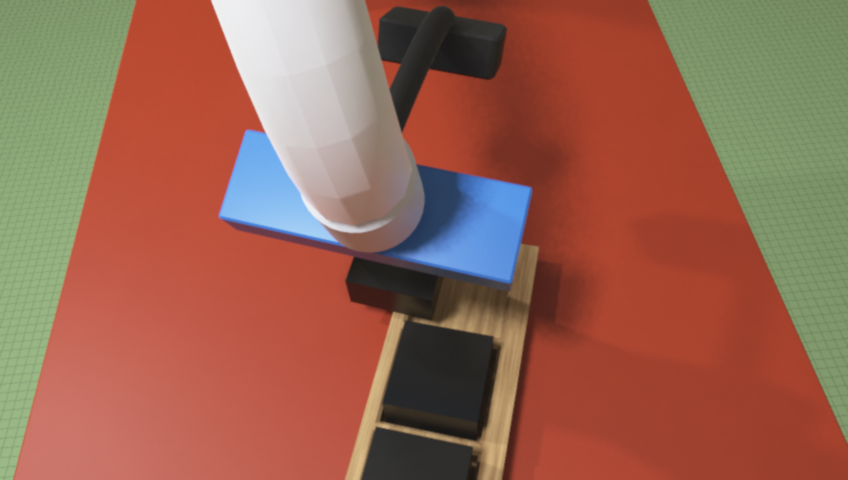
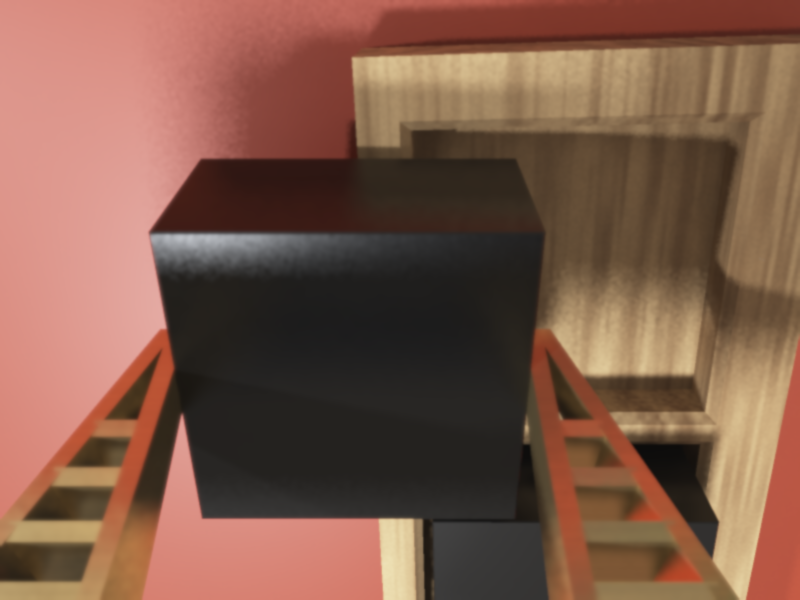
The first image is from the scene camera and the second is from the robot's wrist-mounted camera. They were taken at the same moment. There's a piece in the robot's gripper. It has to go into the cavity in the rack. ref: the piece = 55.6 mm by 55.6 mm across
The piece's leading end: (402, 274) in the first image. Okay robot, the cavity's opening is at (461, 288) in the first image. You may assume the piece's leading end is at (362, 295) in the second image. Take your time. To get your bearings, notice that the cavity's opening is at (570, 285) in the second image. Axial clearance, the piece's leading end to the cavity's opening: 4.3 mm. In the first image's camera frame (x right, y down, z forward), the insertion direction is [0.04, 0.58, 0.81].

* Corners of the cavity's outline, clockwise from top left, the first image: (427, 244), (514, 258), (499, 336), (406, 319)
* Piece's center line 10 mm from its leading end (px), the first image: (401, 267)
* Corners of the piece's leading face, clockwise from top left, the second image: (201, 158), (515, 158), (495, 408), (236, 408)
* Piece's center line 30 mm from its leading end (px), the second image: (354, 386)
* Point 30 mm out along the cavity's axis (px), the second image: (600, 356)
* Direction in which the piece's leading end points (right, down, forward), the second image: [0.00, -0.50, 0.87]
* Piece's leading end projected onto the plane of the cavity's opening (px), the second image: (364, 286)
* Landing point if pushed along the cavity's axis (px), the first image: (402, 278)
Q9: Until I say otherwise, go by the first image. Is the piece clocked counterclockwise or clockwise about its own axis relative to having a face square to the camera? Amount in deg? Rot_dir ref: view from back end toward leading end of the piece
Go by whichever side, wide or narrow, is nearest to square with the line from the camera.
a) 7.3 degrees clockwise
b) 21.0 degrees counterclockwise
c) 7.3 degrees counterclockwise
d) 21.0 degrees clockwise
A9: d
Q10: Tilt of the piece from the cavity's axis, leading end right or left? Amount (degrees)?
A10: Left, 0.8 degrees
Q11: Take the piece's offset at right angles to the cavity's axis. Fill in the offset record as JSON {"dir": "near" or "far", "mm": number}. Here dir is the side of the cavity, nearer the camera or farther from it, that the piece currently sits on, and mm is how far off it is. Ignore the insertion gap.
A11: {"dir": "far", "mm": 11}
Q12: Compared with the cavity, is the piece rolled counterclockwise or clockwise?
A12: Clockwise
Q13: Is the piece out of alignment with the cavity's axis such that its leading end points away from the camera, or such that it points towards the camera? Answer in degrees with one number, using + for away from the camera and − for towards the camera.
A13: +6.5
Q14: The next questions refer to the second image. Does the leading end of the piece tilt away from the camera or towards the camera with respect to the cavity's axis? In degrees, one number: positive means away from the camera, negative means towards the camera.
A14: -6.2
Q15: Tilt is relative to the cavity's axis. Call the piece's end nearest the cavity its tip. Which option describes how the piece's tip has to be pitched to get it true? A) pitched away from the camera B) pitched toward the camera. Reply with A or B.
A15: A
